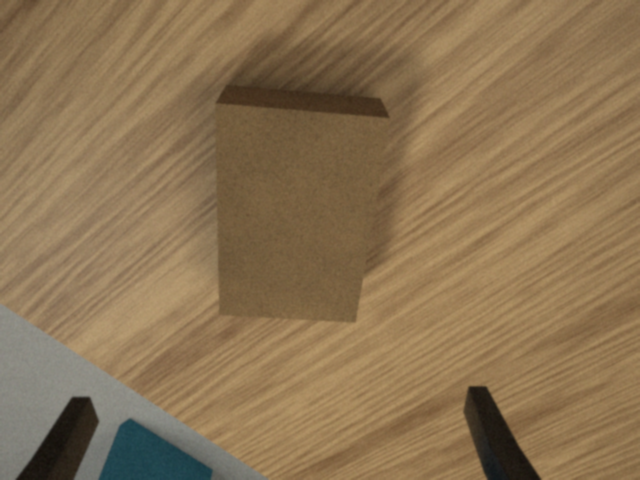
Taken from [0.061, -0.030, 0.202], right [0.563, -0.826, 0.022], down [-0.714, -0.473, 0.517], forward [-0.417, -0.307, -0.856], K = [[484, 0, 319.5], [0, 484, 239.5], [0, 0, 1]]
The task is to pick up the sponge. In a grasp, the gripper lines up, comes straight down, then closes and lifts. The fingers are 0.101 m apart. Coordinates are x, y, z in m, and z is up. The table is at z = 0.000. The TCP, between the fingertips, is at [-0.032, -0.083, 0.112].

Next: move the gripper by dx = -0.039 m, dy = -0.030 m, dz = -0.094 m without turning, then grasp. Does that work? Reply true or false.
false

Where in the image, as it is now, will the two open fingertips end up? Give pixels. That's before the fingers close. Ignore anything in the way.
[197, 319] and [402, 314]

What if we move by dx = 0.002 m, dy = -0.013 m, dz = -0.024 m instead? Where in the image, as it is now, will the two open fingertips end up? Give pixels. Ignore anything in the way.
[163, 359] and [477, 351]
